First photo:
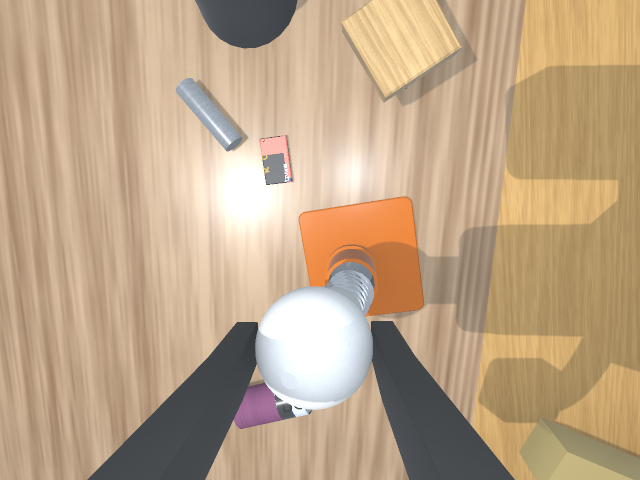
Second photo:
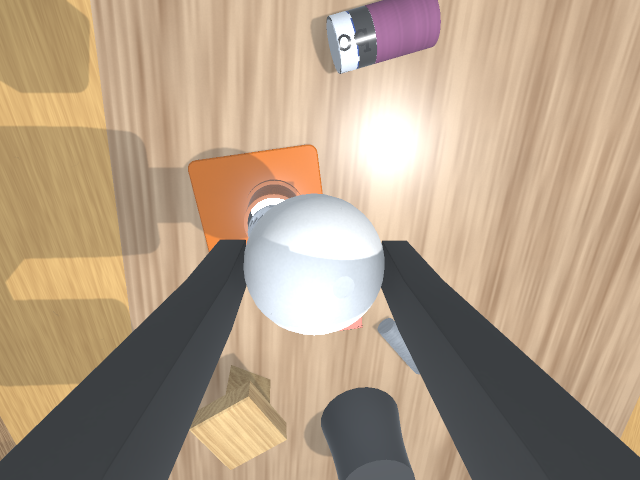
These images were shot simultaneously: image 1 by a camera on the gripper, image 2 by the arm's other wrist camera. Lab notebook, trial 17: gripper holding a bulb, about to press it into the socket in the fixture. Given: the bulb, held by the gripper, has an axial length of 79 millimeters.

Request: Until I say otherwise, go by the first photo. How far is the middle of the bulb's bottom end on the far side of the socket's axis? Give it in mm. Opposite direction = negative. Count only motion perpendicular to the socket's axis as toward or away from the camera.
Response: 0.0

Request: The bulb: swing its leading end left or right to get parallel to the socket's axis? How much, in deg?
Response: Left, 15 degrees

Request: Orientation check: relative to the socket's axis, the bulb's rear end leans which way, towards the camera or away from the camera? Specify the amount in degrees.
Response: Away, 6 degrees

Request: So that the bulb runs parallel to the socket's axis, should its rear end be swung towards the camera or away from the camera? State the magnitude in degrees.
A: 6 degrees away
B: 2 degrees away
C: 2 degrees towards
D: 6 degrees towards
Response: D

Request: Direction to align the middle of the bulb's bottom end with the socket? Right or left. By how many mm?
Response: Left, 0.2 mm
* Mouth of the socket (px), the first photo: [351, 284]
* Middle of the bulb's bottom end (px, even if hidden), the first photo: [351, 290]
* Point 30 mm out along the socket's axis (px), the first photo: [350, 303]
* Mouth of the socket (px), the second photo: [274, 223]
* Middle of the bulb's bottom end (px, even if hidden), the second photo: [273, 230]
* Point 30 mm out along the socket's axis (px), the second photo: [273, 243]
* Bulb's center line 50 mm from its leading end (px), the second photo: [308, 259]
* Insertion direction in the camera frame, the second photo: [-0.11, -0.33, 0.94]
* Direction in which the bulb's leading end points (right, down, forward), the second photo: [-0.37, -0.23, 0.90]
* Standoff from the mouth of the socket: 11.1 mm
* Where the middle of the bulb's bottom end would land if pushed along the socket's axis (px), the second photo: [273, 223]
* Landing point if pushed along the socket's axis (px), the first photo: [351, 284]

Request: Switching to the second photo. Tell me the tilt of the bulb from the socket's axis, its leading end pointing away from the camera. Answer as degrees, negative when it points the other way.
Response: 6

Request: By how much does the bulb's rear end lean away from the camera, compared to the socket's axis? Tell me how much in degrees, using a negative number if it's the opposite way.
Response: -6
